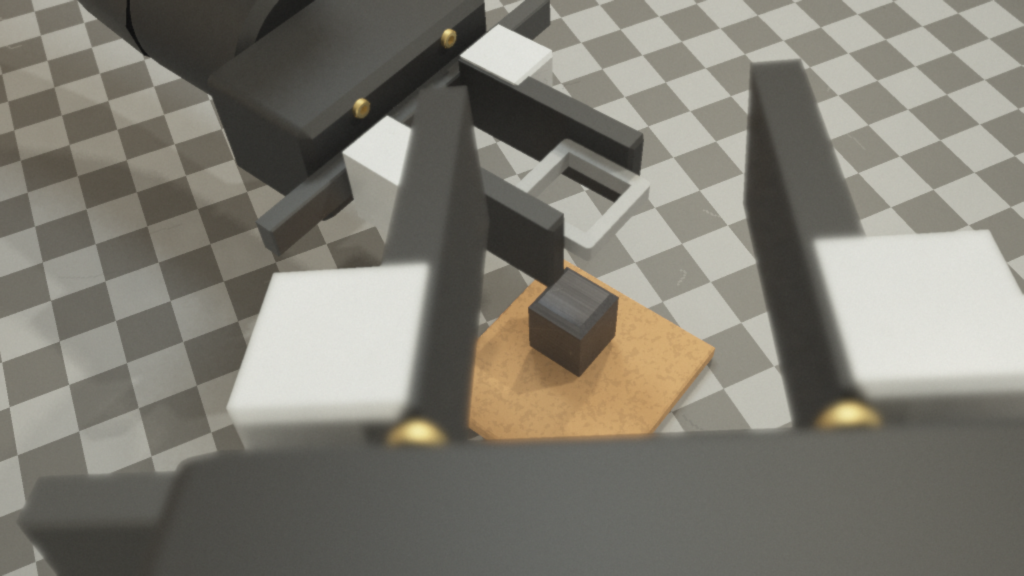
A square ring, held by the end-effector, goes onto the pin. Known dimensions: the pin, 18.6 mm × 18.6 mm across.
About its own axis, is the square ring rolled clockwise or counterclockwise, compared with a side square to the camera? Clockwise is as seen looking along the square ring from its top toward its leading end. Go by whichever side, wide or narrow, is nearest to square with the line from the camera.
clockwise

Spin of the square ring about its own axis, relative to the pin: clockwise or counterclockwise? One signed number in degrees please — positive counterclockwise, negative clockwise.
0

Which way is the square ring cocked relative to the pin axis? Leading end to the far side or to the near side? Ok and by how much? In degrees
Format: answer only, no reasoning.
0°

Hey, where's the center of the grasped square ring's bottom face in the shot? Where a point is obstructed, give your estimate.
[576, 205]

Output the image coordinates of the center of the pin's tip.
[573, 298]

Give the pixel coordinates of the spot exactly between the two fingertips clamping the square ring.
[598, 212]

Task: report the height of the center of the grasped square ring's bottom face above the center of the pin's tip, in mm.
40

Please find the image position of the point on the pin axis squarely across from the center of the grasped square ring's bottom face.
[576, 204]

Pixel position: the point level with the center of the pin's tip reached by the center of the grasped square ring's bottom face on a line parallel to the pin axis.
[574, 298]

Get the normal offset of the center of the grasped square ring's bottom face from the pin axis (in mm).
0
